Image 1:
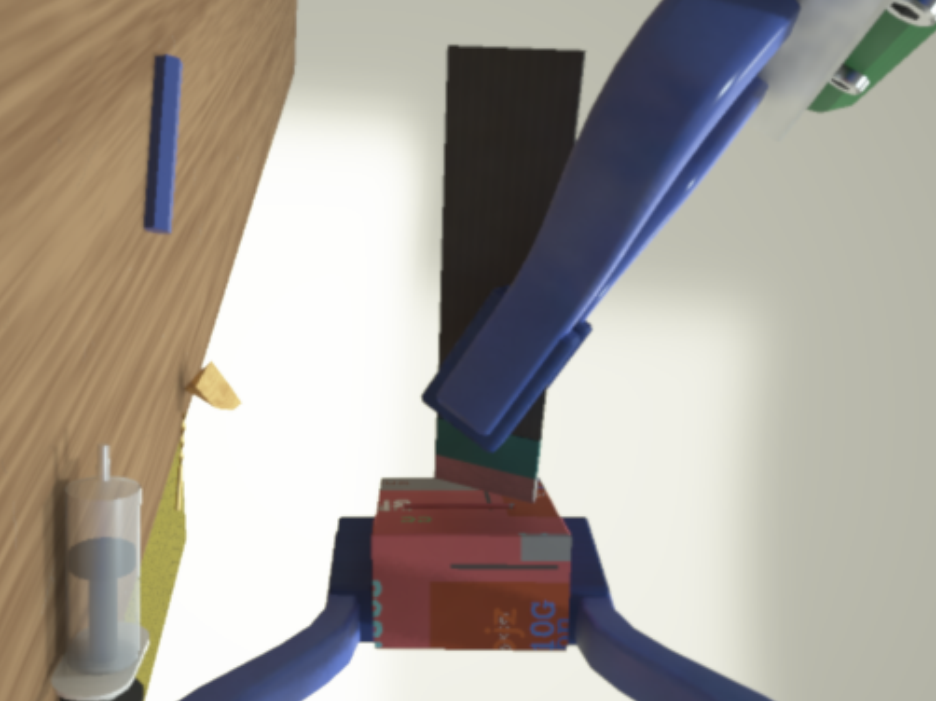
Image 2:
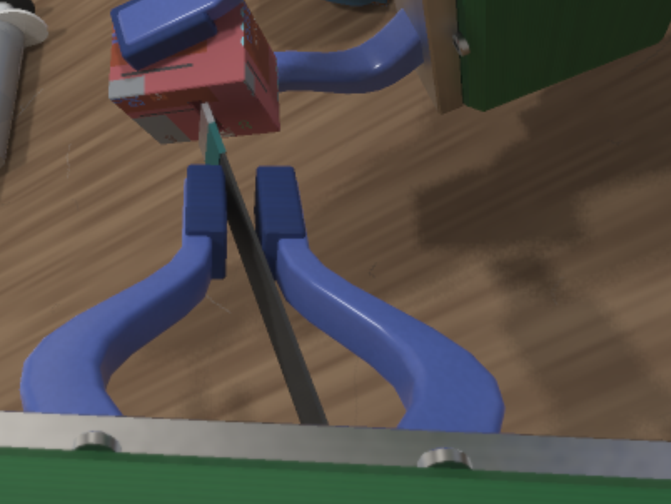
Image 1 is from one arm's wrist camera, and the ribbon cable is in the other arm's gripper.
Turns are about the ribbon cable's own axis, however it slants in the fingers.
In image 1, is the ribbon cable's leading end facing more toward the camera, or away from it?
Away
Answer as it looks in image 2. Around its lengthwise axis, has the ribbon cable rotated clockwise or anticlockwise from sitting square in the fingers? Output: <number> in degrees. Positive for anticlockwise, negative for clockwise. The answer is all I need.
-2.1
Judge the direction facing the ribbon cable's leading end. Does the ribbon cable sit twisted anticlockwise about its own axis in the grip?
Yes
